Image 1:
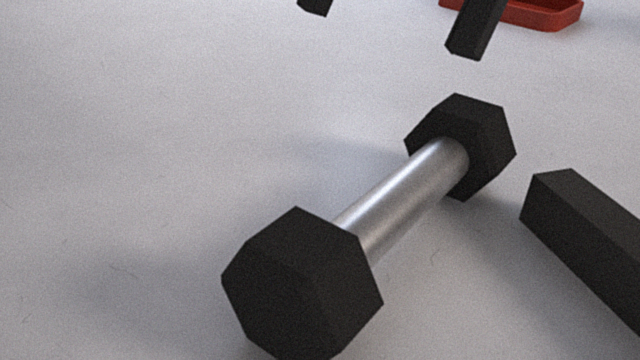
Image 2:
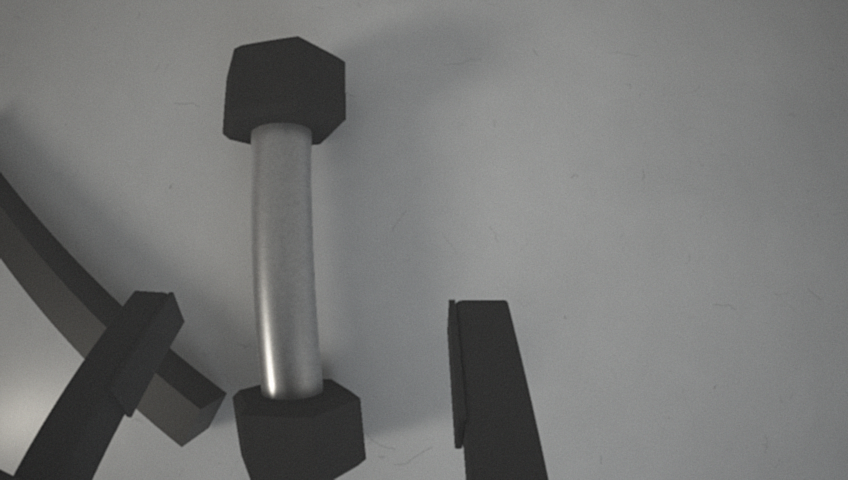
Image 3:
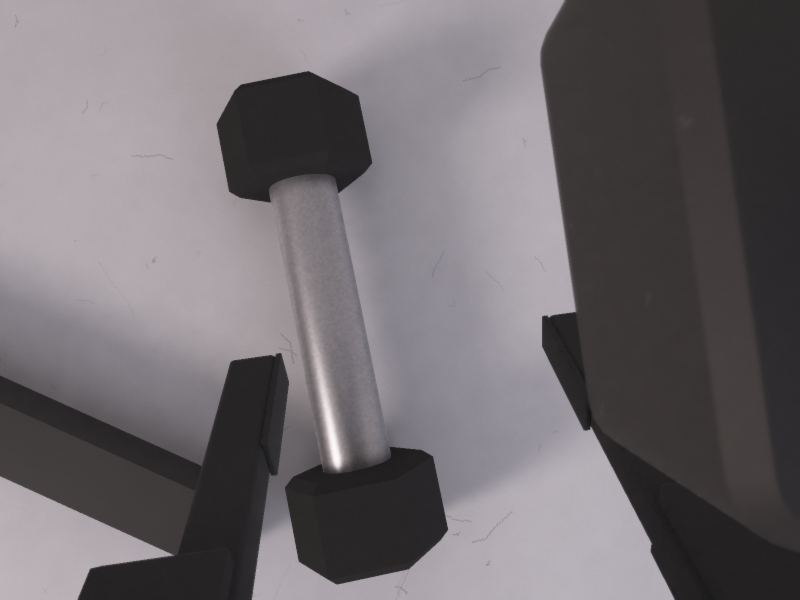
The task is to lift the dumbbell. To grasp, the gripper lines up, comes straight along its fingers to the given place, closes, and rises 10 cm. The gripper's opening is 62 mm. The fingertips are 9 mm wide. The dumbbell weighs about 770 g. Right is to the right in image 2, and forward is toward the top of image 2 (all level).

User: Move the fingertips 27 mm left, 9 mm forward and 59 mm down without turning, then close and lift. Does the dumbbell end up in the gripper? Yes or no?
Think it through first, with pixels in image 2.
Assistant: Open fingertips: [200, 270] and [359, 273]
Their height above the table: 31 mm
Way in: clear.
The fingers overlap it by 8 mm from their tips.
They meet a corner or a slope.
That's too steep for friction to hold.
Answer: No
